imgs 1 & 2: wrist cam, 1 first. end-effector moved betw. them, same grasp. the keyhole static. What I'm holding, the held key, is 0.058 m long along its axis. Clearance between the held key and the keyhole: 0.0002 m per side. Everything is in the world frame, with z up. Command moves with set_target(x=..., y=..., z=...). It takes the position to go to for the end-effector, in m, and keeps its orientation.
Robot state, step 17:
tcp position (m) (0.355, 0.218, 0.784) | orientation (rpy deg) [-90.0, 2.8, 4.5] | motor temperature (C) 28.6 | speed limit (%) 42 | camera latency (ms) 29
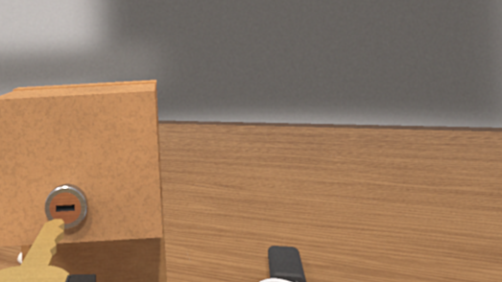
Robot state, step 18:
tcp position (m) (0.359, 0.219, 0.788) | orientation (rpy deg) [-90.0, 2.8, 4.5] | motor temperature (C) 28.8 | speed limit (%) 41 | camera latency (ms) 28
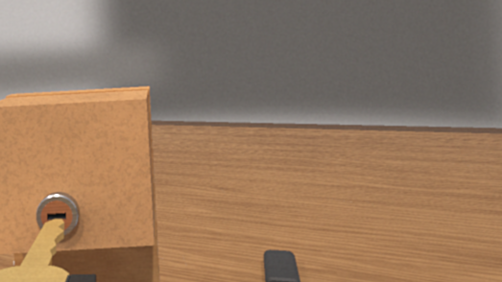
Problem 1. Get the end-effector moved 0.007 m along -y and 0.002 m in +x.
set_target(x=0.361, y=0.212, z=0.788)
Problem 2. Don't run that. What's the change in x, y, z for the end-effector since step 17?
(0.004, 0.001, 0.004)
